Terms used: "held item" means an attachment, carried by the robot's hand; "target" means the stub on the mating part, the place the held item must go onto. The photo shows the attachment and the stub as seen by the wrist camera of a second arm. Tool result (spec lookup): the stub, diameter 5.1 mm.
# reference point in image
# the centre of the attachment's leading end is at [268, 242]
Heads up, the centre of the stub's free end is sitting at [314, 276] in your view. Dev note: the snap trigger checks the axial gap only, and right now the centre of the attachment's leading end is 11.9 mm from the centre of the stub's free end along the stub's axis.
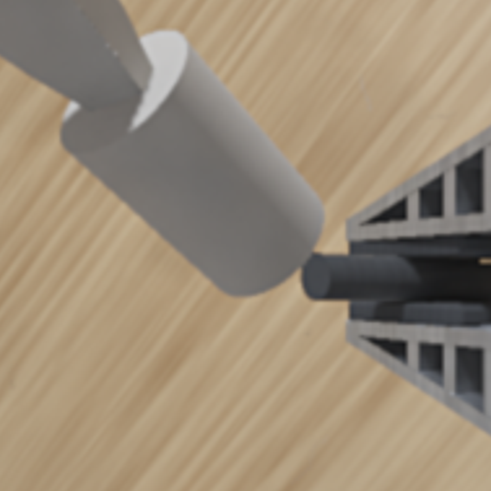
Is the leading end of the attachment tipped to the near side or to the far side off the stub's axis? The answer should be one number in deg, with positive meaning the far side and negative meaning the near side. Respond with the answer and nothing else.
12

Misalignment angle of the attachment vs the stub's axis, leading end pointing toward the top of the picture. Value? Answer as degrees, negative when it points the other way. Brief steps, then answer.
Leading end at [268, 242]
20 mm back along its center line: [113, 82]
If it were straight, that would be at [43, 229]
The difference has a component of 149.1 px toward the top of the picture
At about 13.87 px/mm, that's 149.1 / 13.87 = 10.7 mm
Its back end leans asin(10.7 / 20) = 32° that way, so its leading end points toward the bottom of the picture
Final answer: -32

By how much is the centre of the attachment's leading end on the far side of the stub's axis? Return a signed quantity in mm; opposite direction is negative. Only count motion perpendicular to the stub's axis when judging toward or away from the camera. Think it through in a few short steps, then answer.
Leading end at [268, 242], stub at [314, 276]
Gap along the axis ≈ 11.9 mm
Pushed straight on, it lands at [369, 248]
Its miss has a component of 53.3 px to the near side
Scale that way ≈ 6.42 px/mm
Offset = 53.3 / 6.42 = 8.3 mm
Final answer: -8.3

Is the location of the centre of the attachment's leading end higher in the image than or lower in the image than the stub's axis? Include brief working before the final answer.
Leading end at [268, 242], stub at [314, 276]
Gap along the axis ≈ 11.9 mm
Pushed straight on, it lands at [369, 248]
Its miss has a component of 30.7 px toward the top of the picture
Scale that way ≈ 9.99 px/mm
Offset = 30.7 / 9.99 = 3.1 mm
Final answer: higher
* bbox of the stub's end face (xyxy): [300, 252, 330, 300]
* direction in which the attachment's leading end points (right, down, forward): [0.52, 0.55, 0.66]
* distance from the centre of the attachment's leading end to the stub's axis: 8.8 mm
